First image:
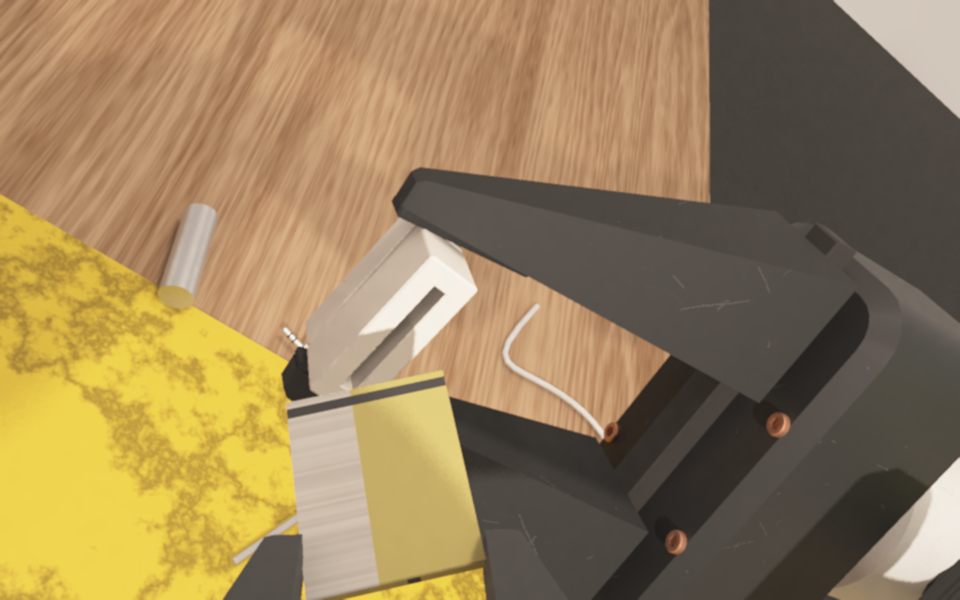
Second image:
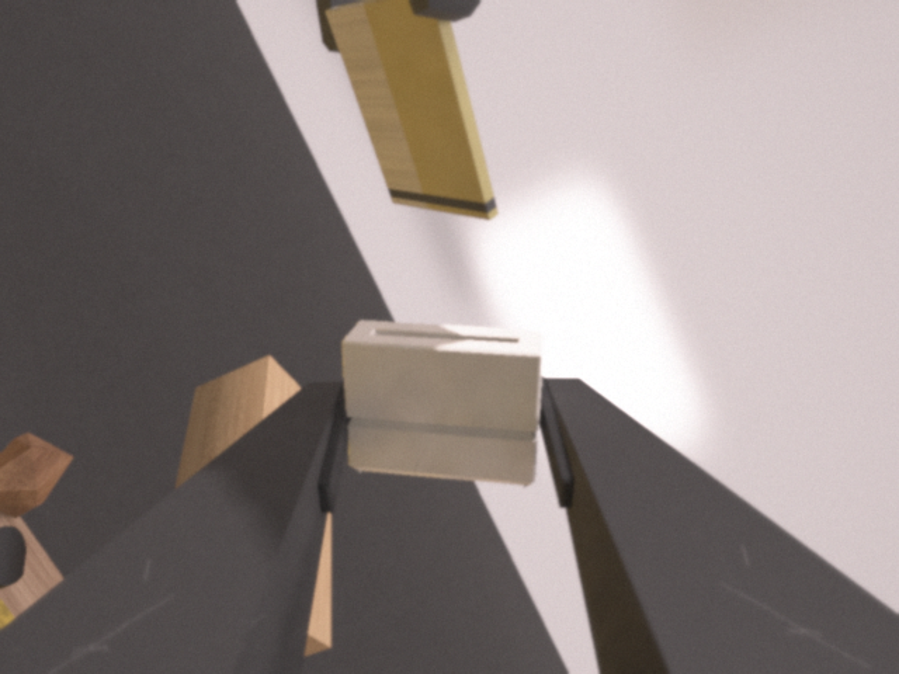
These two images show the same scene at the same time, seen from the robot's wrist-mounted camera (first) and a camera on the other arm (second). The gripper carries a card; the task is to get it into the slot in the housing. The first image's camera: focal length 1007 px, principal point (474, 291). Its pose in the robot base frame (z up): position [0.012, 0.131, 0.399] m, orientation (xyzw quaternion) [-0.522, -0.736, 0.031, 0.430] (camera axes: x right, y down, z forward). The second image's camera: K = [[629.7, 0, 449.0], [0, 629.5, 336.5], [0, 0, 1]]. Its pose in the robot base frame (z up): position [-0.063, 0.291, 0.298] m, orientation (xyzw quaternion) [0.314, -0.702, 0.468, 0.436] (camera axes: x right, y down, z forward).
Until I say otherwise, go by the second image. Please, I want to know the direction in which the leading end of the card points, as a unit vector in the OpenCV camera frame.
[0.27, 0.79, 0.55]
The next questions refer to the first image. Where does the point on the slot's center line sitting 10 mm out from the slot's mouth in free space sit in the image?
(399, 371)
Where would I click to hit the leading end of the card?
(365, 389)
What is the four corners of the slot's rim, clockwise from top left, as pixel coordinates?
(434, 286), (445, 294), (352, 393), (341, 385)
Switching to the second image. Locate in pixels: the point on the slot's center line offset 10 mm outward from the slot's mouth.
(444, 277)
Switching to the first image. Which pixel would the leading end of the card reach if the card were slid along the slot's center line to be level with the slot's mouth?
(355, 326)
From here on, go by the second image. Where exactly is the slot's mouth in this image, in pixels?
(444, 335)
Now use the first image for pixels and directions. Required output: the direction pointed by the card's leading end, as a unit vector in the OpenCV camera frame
[-0.20, -0.74, 0.64]
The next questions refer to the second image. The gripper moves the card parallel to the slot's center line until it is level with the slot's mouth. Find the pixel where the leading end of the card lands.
(442, 321)
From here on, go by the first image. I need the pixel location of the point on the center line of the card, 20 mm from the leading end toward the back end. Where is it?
(384, 504)
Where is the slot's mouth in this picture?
(392, 340)
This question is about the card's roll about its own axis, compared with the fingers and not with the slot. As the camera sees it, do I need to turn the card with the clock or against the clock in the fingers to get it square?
with
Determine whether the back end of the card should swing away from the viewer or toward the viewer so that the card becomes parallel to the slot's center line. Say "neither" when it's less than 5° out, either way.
Toward
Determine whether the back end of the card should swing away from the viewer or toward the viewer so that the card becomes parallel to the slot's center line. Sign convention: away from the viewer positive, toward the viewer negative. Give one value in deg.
-21
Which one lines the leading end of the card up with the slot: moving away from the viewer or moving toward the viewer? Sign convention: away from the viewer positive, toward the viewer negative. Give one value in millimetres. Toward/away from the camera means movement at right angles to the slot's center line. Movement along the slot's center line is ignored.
+4.2
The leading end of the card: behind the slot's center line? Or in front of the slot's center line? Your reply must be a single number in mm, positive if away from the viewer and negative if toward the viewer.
-4.2
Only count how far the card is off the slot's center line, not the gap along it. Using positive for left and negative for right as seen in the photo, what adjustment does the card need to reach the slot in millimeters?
-5.7 mm
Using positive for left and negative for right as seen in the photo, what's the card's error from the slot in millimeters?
+5.7 mm
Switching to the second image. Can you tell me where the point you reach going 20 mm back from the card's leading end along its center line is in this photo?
(404, 87)
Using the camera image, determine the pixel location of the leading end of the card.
(442, 209)
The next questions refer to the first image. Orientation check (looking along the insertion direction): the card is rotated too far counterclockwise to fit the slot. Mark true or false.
False
